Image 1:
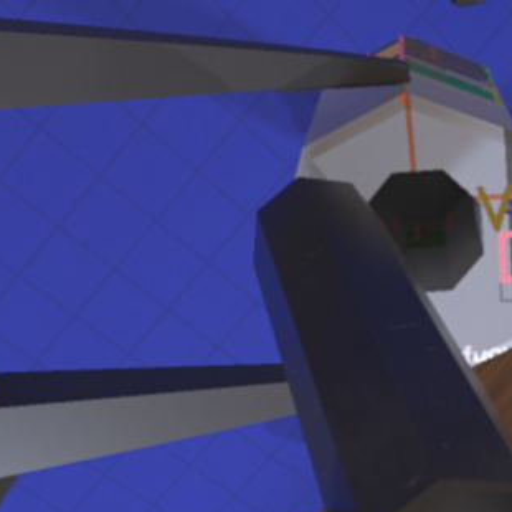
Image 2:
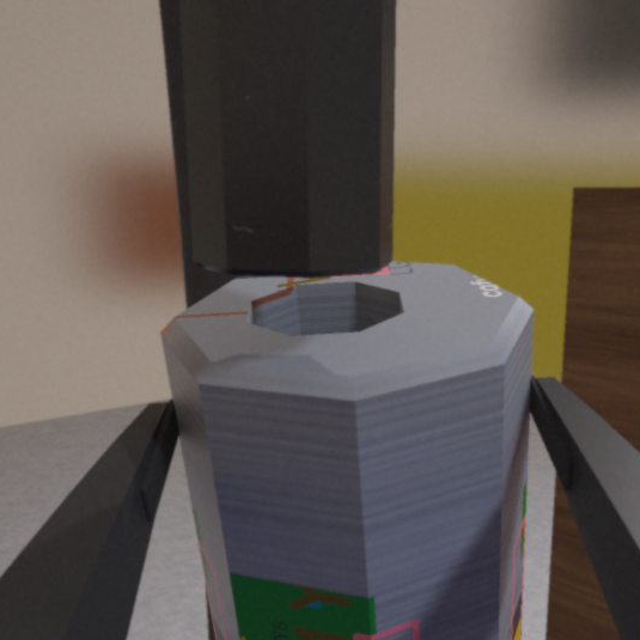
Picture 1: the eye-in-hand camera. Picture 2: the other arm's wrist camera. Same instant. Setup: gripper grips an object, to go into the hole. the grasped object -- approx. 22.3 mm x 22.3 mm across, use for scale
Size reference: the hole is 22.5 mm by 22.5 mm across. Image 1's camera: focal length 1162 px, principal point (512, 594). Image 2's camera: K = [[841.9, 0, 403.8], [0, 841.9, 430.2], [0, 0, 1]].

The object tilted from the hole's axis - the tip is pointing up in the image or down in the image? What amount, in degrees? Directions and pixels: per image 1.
3 degrees up

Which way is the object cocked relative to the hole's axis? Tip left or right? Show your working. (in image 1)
Tip at (318, 242)
50 mm back along its center line: (367, 353)
If it were straight, that would be at (297, 338)
The difference has a component of 68.0 px right
At about 7.12 px/mm, that's 68.0 / 7.12 = 9.6 mm
Its tail end leans asin(9.6 / 50) = 11° that way, so its tip points left
Answer: left

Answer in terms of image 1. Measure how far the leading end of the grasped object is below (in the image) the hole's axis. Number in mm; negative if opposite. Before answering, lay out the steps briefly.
Tip at (318, 242), hole at (422, 233)
Gap along the axis ≈ 11.5 mm
Pushed straight in, it lands at (322, 225)
Its miss has a component of 9.6 px up in the image
Scale that way ≈ 5.47 px/mm
Offset = 9.6 / 5.47 = 1.8 mm
Answer: -1.8

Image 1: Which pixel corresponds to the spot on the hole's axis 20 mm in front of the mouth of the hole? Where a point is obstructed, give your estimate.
(424, 263)

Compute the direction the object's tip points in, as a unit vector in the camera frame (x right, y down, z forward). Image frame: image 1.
[-0.27, -0.56, 0.79]

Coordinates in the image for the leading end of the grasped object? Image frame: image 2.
(295, 267)

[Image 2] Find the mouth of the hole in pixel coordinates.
(325, 306)

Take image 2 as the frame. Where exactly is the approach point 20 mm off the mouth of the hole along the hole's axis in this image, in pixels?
(313, 166)

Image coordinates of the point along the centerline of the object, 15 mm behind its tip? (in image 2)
(293, 136)

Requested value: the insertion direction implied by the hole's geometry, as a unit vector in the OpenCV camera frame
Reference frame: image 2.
[0.03, 0.88, 0.46]

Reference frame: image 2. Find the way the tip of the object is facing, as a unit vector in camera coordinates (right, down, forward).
[-0.02, 0.96, 0.29]

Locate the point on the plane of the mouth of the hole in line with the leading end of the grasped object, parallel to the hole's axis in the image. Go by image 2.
(304, 355)
